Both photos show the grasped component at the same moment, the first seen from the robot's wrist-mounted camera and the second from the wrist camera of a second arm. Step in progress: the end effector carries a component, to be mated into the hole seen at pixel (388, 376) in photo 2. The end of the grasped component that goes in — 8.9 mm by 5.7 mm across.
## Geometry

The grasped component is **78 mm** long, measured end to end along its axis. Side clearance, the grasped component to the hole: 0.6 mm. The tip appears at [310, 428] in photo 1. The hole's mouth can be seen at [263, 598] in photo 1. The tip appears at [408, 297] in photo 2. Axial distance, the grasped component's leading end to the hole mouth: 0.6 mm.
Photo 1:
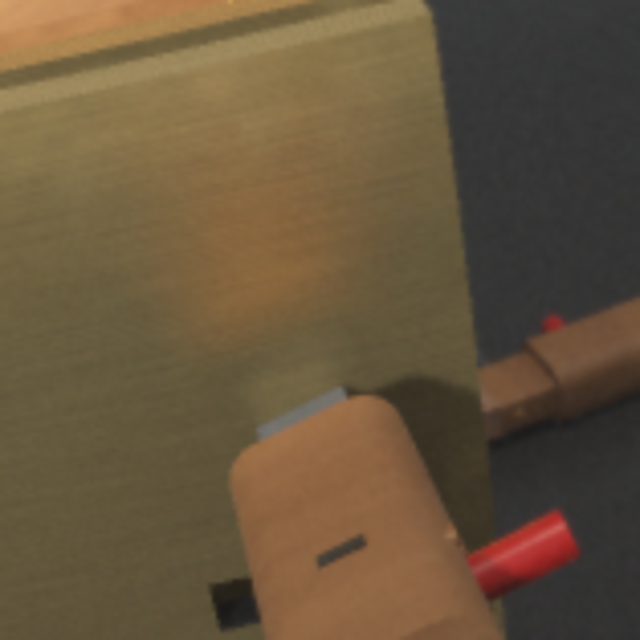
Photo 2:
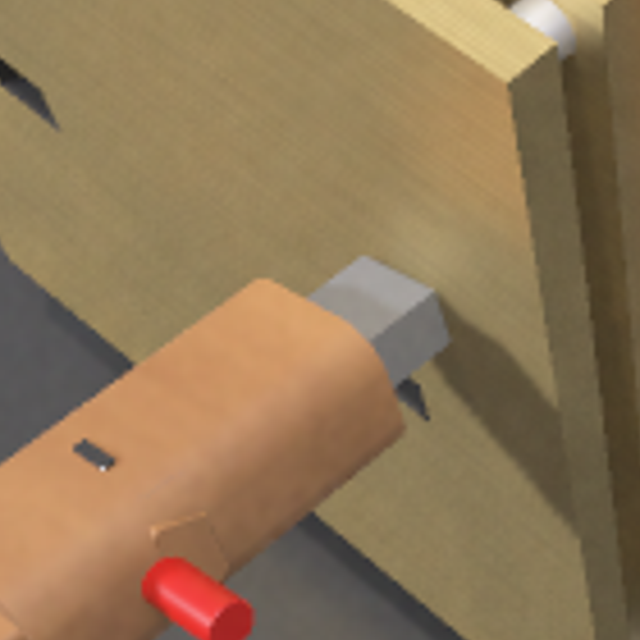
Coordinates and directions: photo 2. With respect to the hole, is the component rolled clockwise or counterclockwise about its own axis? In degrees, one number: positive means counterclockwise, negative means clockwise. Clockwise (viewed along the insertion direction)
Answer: 15

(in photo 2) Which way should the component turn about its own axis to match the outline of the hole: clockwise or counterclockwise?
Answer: clockwise

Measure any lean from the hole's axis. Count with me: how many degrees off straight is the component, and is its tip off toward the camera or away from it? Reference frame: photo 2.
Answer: 6 degrees, away from the camera.

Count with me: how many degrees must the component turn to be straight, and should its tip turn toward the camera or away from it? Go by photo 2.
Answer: 6 degrees, toward the camera.

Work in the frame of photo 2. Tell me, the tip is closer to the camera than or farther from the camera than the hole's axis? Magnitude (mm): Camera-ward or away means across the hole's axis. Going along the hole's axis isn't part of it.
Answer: 22.0 mm closer

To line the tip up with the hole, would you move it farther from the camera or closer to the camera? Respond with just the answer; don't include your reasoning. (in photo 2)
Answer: farther

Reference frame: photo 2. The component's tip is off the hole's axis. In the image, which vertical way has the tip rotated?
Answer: Down

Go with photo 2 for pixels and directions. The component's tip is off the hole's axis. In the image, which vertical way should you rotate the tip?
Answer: Up
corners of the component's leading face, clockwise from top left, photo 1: [258, 426], [339, 386], [362, 429], [282, 468]
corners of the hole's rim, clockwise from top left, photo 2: [344, 326], [420, 385], [430, 424], [357, 367]
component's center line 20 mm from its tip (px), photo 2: [225, 438]
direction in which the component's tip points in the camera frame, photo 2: [0.63, -0.60, 0.50]
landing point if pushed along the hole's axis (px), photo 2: [413, 293]
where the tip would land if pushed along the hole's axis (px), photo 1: [309, 424]
